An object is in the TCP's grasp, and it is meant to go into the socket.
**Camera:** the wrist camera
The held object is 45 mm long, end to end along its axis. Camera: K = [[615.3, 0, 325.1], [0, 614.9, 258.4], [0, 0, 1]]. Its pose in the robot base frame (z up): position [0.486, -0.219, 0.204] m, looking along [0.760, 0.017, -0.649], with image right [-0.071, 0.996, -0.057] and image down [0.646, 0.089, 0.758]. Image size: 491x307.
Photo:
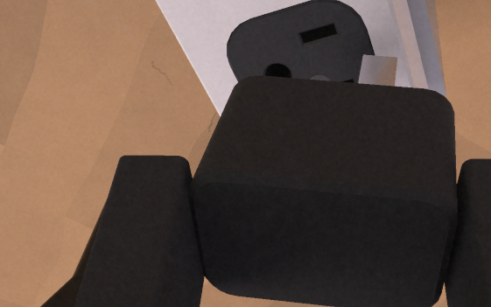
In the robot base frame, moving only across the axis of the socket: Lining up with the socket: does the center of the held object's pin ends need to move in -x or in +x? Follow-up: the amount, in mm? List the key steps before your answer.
Move right ≈ -9.4 mm, along [0.01, 1.00, 0.00]
Move away from the camera ≈ 2.4 mm, along [1.00, -0.01, 0.00]
x: -9.4 × 0.01 + 2.4 × 1.0 = 2.3 mm
Answer: +x, 2.3 mm
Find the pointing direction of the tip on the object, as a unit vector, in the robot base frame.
[0.06, 0.08, -1.00]
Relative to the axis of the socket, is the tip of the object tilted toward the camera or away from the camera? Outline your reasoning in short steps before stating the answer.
If it were straight, the object would be seen about 34° from end-on
It's seen about 30° from end-on
Its tail end leans 34 - 30 = 4° toward the camera, so its tip points away from the camera
Answer: away
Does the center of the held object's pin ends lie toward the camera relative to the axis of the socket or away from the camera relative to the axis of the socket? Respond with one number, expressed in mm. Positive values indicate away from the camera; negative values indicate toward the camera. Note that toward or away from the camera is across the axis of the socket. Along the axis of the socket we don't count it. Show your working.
Tip at [351, 87], socket at [304, 69]
Gap along the axis ≈ 8.3 mm
Pushed straight in, it lands at [352, 63]
Its miss has a component of 10.6 px toward the camera
Scale that way ≈ 4.38 px/mm
Offset = 10.6 / 4.38 = 2.4 mm
Answer: -2.4
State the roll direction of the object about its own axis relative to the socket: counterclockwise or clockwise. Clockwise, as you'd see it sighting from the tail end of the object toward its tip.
clockwise
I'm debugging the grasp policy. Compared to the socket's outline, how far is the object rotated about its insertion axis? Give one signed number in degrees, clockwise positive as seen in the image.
19°
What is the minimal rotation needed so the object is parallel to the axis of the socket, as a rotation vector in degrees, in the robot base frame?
[-4, 3, 0]
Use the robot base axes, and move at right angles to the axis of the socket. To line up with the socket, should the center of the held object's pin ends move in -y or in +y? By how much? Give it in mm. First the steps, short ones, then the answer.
Move right ≈ -9.4 mm, along [0.01, 1.00, 0.00]
Move away from the camera ≈ 2.4 mm, along [1.00, -0.01, 0.00]
y: -9.4 × 1.0 + 2.4 × -0.01 = -9.4 mm
Answer: -y, 9.4 mm
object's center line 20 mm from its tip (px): [339, 148]
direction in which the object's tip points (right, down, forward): [0.13, -0.71, 0.69]
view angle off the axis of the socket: 33 degrees
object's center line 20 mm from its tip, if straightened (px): [347, 154]
